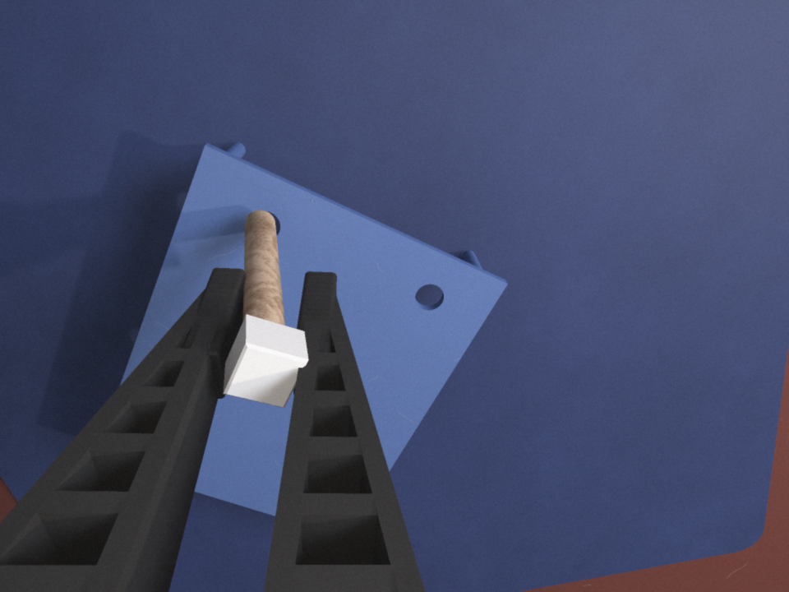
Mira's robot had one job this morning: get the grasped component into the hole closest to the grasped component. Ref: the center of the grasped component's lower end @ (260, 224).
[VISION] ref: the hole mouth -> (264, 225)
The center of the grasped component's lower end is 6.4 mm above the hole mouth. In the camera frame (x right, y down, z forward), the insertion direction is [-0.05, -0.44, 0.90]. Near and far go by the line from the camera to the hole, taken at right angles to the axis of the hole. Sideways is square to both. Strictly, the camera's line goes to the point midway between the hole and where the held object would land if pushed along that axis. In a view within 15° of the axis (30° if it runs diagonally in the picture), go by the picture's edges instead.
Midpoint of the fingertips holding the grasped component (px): (276, 291)
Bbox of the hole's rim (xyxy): [248, 210, 280, 240]
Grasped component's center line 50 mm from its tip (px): (263, 313)
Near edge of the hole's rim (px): (271, 212)
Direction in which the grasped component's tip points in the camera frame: [-0.22, -0.49, 0.85]
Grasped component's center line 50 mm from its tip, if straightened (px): (221, 301)
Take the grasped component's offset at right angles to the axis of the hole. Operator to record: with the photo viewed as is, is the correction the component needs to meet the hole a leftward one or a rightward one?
Rightward
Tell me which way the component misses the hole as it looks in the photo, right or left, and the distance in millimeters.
Left, 1 millimeter
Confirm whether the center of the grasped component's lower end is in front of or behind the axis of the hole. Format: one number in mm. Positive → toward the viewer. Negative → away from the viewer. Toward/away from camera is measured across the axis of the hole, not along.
2
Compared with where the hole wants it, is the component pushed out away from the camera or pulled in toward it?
Pulled in
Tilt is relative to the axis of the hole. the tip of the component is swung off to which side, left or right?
left
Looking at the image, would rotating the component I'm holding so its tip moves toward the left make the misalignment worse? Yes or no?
Yes
